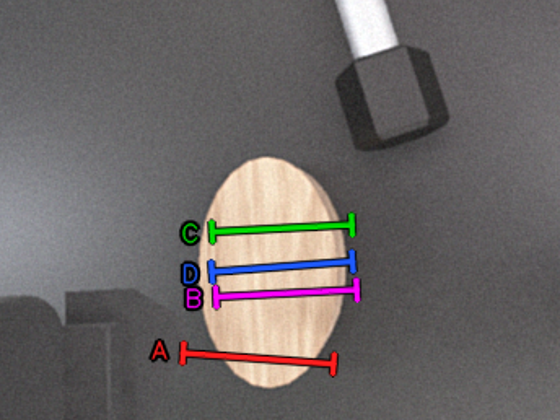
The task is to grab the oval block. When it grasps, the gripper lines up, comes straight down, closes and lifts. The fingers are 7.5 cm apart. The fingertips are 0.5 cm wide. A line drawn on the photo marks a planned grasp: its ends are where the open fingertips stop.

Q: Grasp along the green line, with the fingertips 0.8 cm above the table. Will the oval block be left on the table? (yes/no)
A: no
